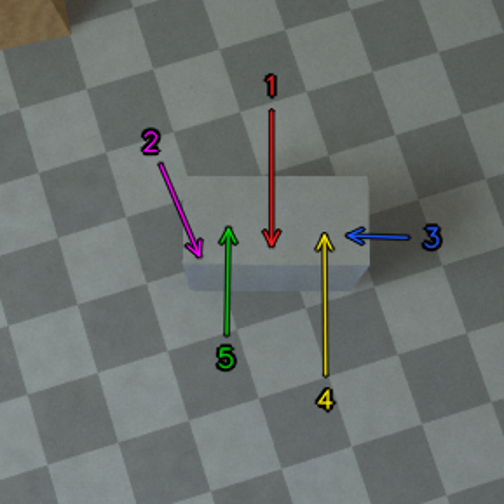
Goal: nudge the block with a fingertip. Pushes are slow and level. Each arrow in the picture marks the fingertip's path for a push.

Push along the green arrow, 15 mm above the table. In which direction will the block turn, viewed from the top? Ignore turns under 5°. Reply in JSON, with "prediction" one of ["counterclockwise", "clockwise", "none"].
{"prediction": "clockwise"}
